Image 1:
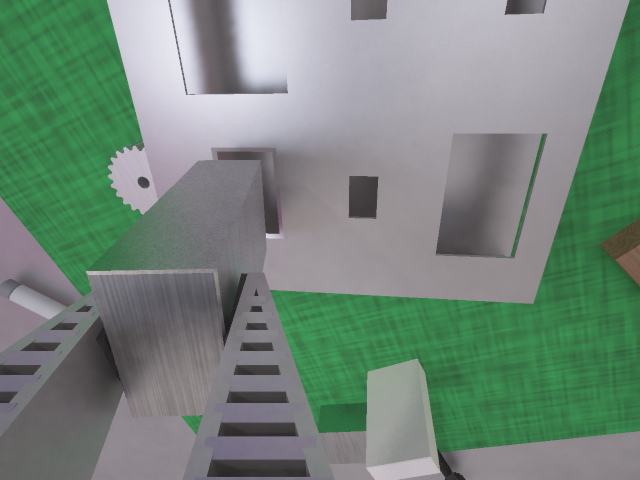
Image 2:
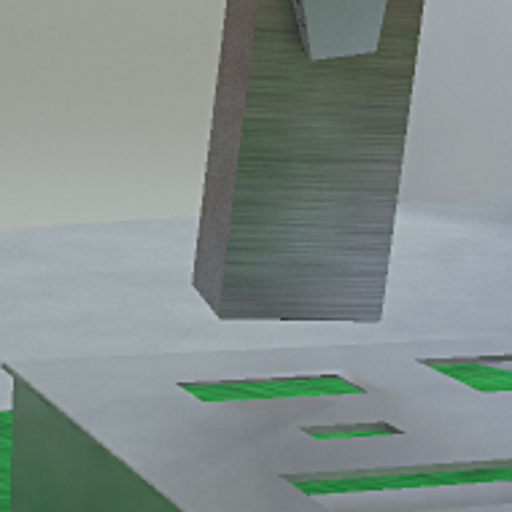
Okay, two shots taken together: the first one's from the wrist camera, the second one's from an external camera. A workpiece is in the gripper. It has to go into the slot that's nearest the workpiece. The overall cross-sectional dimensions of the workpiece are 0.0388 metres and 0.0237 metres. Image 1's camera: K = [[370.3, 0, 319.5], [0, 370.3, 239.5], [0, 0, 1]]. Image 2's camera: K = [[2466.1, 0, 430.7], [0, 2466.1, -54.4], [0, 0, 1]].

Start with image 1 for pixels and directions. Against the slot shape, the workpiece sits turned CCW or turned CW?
CW
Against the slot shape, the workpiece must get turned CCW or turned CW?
CCW
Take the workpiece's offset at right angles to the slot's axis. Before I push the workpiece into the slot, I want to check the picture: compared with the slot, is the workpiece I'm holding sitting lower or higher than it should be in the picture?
higher
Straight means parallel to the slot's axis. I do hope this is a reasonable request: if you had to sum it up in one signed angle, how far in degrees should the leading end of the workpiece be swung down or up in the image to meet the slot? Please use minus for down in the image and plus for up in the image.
+3°
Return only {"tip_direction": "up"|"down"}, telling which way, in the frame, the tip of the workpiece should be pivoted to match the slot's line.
{"tip_direction": "up"}
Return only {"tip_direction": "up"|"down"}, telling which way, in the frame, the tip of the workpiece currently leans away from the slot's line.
{"tip_direction": "down"}
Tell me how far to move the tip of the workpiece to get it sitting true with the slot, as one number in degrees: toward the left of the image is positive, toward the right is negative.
-10°
